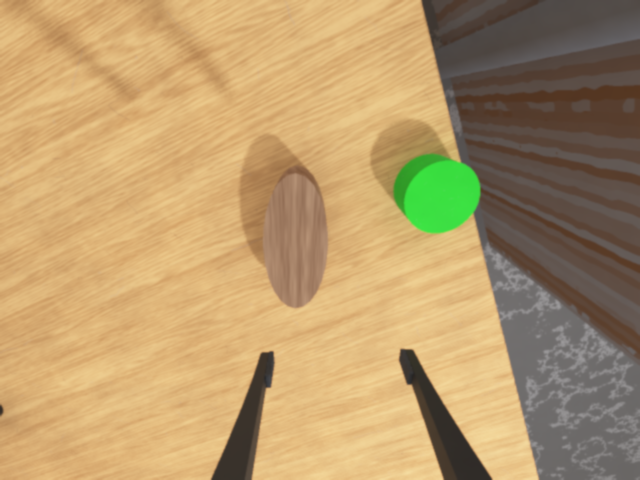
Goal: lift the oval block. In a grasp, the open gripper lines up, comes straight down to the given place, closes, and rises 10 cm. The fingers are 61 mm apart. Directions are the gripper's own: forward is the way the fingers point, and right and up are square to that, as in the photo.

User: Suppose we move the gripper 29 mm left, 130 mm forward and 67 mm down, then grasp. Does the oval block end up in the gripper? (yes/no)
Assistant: no

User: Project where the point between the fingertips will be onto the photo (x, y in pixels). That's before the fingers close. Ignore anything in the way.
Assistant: (296, 304)

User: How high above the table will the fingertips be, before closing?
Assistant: 17 mm
